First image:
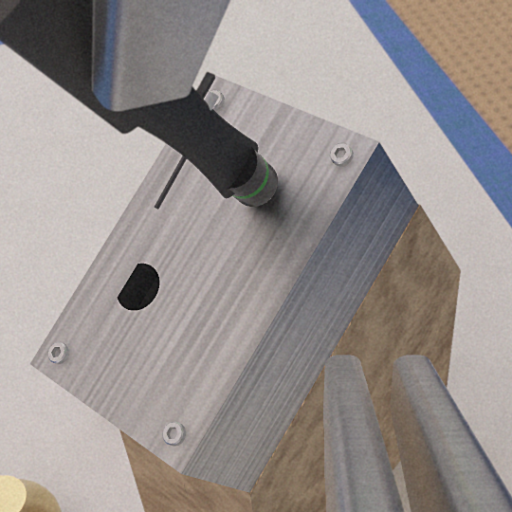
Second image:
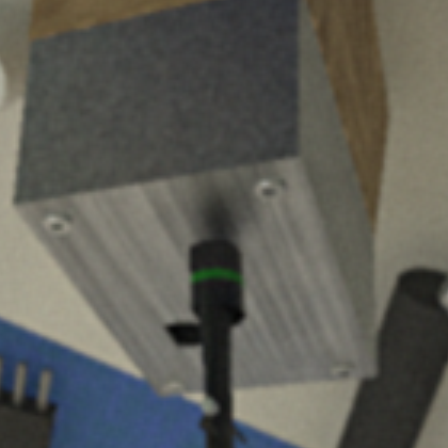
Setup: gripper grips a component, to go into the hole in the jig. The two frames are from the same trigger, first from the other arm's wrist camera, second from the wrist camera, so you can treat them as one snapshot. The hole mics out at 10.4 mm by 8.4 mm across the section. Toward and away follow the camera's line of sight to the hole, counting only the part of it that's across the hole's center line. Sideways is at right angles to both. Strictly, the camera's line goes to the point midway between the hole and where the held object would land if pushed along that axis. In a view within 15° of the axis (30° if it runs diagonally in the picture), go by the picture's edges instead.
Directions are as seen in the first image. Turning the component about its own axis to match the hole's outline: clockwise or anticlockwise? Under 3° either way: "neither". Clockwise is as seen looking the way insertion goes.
neither
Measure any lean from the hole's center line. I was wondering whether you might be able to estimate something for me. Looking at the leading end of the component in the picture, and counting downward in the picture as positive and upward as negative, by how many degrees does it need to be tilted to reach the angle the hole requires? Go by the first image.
+2.5°
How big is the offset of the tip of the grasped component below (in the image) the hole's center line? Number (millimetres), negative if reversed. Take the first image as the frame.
-32
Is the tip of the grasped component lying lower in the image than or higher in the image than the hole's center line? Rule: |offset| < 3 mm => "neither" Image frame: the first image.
Higher
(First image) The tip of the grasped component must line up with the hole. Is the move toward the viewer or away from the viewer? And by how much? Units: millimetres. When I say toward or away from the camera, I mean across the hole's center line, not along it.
9 mm away
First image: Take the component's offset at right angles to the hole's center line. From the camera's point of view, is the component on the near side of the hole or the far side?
The near side.
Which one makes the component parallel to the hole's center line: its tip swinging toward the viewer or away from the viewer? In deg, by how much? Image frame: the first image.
3.7° toward
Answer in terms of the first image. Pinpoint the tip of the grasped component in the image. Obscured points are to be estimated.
[256, 184]
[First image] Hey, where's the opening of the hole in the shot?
[137, 286]
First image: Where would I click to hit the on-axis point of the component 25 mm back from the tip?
[203, 137]
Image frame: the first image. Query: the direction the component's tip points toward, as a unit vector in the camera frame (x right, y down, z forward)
[0.38, 0.25, 0.89]
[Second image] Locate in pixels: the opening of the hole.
[185, 334]
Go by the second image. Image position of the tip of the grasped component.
[212, 253]
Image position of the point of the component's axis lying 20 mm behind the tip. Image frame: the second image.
[217, 367]
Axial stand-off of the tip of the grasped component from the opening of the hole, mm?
2 mm
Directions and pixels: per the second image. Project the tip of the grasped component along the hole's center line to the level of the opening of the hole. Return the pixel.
[212, 242]
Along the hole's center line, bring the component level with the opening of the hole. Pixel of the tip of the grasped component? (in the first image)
[260, 189]
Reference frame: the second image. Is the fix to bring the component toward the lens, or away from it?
Away from the lens, 33 mm.
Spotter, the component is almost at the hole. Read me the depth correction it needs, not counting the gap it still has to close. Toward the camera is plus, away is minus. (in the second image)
-33 mm
